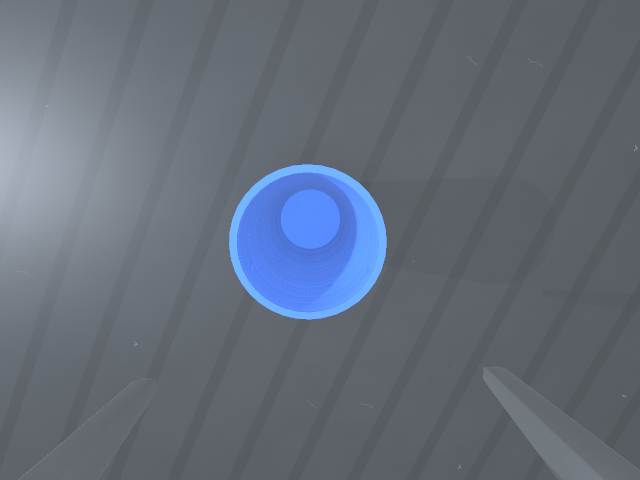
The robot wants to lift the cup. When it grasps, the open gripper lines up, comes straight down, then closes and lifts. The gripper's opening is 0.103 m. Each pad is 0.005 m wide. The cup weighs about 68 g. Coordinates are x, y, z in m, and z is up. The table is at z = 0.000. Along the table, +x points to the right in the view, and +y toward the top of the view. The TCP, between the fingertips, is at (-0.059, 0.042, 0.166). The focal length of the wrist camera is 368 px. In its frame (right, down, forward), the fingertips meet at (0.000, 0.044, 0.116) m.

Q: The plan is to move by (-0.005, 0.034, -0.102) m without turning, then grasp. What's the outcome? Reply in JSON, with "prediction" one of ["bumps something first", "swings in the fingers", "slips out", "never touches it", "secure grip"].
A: {"prediction": "secure grip"}
